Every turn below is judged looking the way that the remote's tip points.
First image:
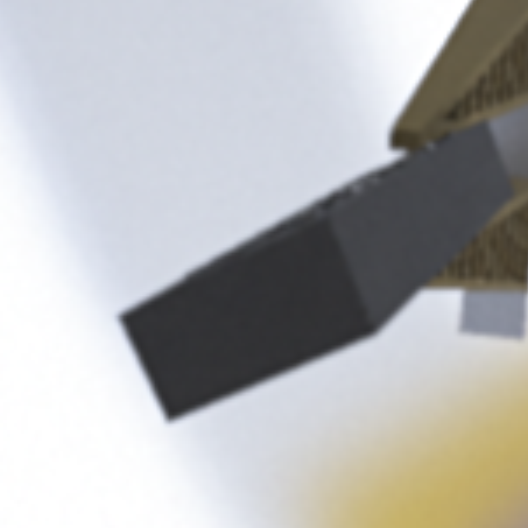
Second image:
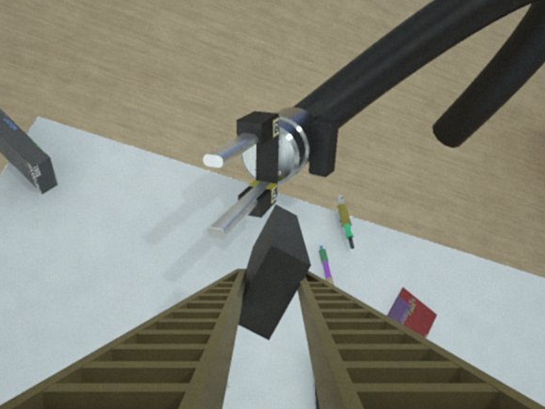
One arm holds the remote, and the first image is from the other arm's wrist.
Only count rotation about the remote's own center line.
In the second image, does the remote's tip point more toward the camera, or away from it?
Away

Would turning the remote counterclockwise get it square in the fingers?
Yes

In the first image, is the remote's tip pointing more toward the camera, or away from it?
Toward
